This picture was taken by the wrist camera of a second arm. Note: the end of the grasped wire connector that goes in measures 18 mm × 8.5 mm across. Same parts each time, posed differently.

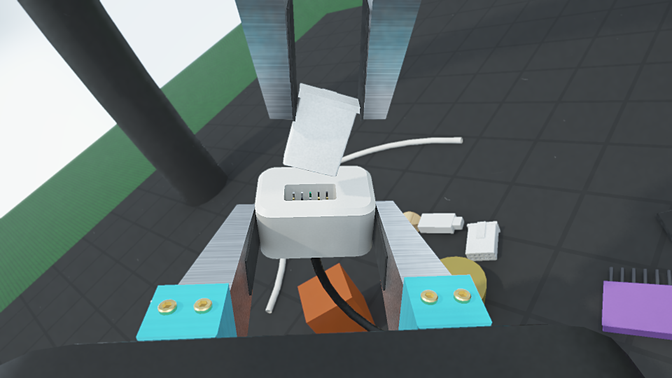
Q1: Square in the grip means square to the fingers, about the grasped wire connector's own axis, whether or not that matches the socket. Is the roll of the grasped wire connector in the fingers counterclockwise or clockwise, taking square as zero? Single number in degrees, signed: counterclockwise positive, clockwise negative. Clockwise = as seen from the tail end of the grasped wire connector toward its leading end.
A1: +2
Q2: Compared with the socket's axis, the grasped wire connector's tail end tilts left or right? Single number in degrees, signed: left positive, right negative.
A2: -16
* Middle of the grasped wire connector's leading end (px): [309, 166]
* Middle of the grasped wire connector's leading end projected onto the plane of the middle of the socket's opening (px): [310, 195]

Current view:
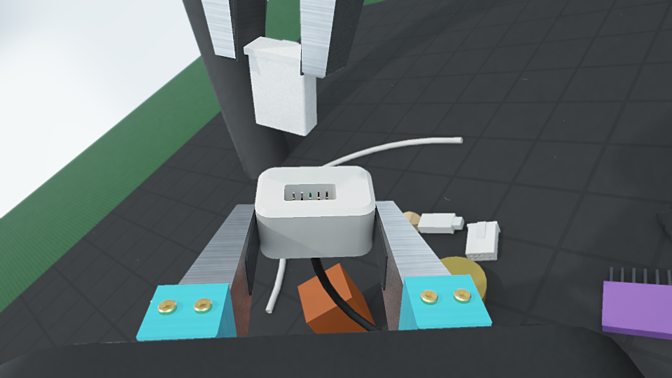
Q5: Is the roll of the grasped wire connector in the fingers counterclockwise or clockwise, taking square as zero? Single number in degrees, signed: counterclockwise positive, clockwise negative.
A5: 0
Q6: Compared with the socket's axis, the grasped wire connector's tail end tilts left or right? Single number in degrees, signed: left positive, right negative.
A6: 0
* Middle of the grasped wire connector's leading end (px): [286, 123]
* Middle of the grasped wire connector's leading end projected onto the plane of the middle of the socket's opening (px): [291, 188]

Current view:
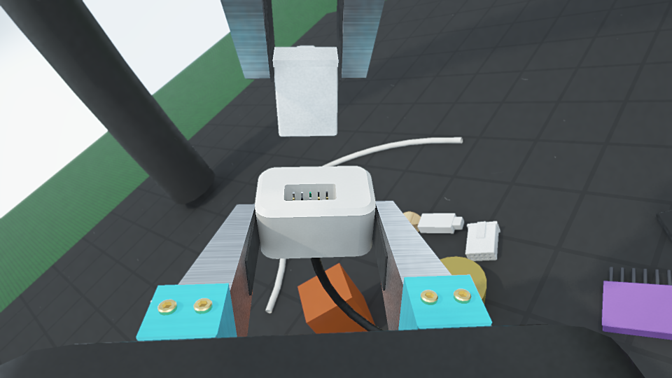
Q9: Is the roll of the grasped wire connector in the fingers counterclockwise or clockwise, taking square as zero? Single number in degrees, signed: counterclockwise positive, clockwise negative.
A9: 0
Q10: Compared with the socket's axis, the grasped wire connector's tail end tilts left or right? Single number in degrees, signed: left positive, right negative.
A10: 0
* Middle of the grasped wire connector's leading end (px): [308, 129]
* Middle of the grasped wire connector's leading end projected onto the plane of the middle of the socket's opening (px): [310, 191]

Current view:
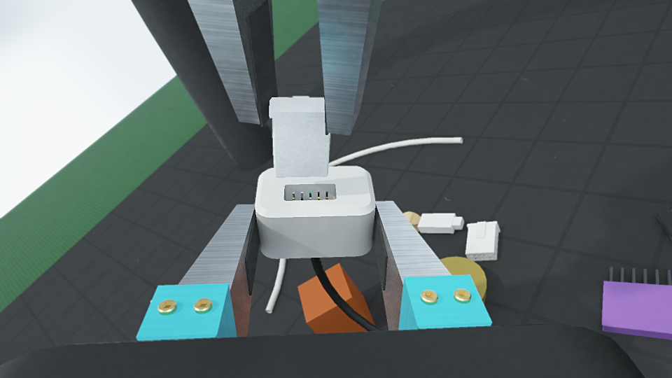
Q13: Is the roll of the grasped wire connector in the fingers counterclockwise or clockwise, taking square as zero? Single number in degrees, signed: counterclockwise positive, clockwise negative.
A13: +19
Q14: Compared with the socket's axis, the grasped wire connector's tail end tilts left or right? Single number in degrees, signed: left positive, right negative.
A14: -3
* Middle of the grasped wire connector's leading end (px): [301, 169]
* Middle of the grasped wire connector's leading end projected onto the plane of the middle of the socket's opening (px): [302, 192]

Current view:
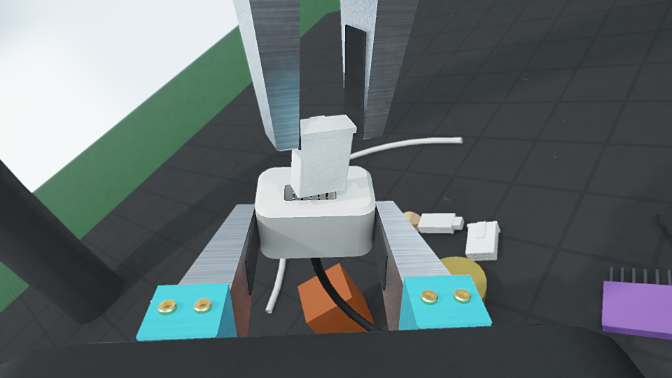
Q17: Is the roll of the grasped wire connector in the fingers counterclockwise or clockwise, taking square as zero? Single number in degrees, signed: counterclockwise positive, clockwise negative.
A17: +3
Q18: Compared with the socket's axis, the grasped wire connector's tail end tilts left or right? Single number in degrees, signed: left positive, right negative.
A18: -5
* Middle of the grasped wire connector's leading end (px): [318, 187]
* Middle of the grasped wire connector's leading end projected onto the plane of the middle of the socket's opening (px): [318, 193]
